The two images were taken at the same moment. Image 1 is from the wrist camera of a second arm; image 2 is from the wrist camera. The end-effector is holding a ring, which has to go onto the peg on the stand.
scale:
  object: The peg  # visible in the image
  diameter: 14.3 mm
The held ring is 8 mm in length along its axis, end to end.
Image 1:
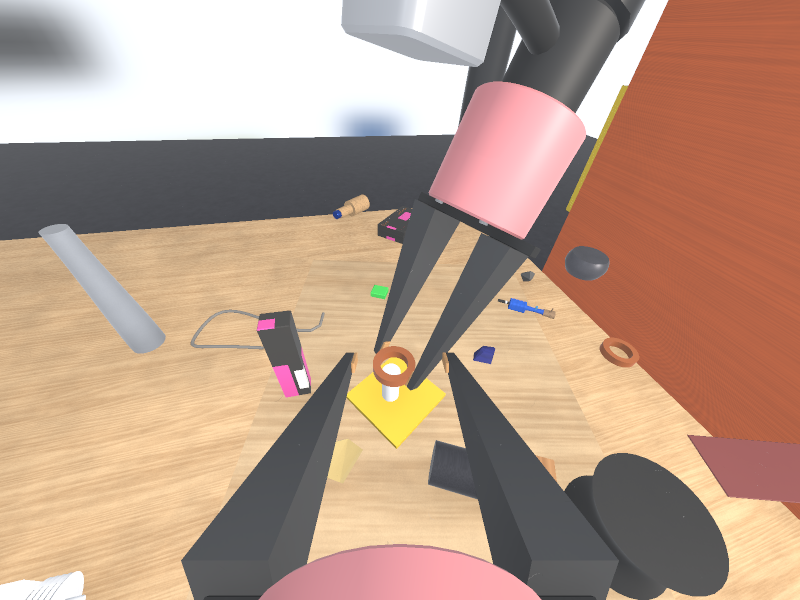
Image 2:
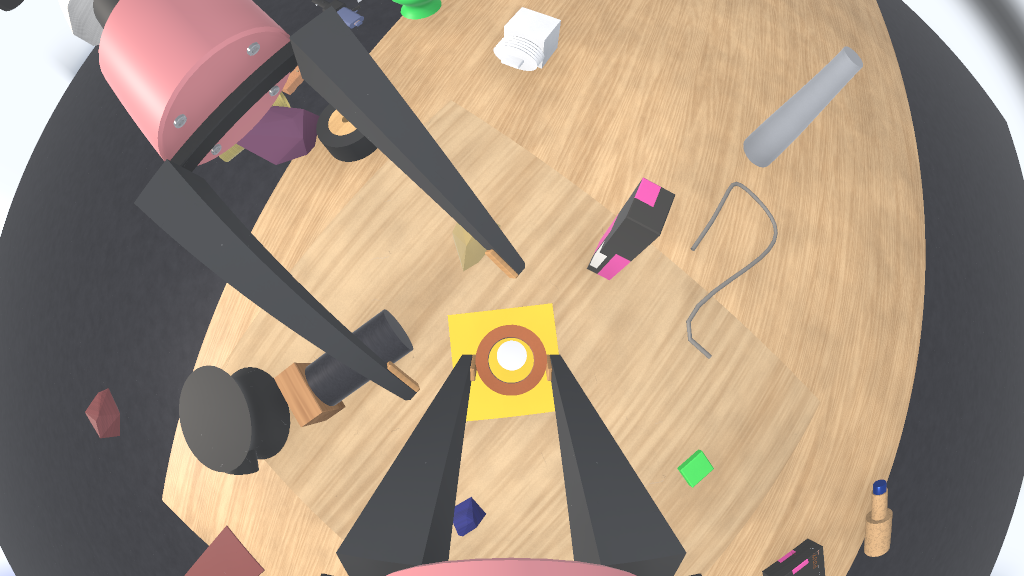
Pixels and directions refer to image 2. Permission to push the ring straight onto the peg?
Yes. It's lined up and straight, so slide it straight on.
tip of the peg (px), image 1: (391, 371)
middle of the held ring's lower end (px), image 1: (393, 368)
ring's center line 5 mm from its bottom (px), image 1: (394, 364)
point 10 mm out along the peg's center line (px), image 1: (391, 363)
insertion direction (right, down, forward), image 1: [-0.04, 0.74, 0.67]
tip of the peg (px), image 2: (511, 355)
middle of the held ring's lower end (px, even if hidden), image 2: (511, 360)
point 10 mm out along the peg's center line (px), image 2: (511, 355)
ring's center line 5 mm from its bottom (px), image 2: (511, 360)
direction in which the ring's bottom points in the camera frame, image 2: [0.00, 0.20, 0.98]
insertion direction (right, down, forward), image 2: [0.00, 0.20, 0.98]
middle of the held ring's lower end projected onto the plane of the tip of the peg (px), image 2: (511, 360)
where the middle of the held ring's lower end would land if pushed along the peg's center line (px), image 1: (393, 369)
